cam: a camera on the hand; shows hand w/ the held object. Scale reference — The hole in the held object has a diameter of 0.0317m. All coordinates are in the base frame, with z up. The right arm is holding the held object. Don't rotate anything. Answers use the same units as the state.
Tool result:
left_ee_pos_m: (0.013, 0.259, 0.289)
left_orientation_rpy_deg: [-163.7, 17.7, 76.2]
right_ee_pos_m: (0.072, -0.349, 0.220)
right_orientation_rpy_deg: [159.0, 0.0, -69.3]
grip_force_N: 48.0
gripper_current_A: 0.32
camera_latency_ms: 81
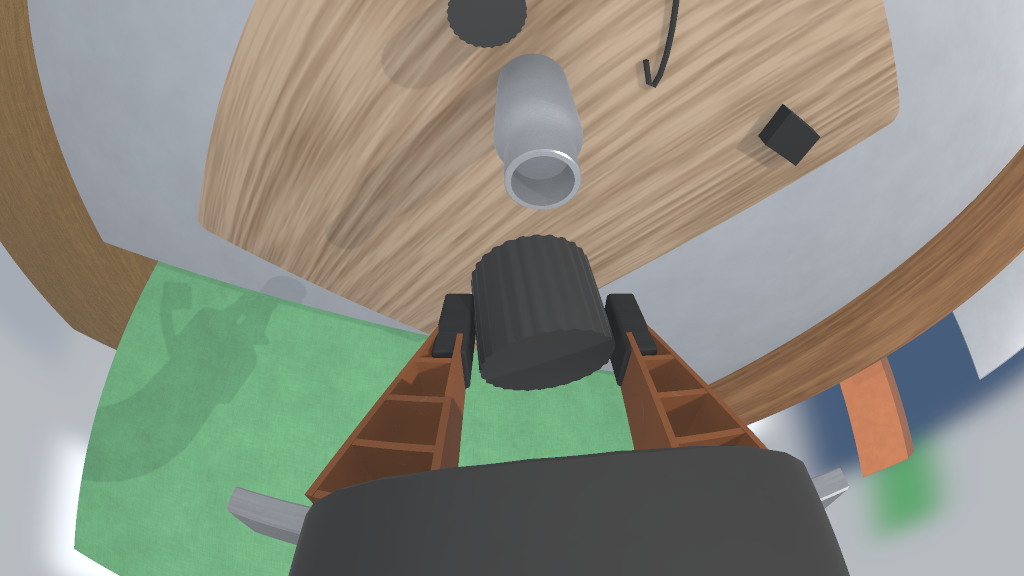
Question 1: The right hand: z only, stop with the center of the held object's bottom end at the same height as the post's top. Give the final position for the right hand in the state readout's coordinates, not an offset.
(0.072, -0.349, 0.173)

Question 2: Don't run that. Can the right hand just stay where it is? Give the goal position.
(0.072, -0.349, 0.220)
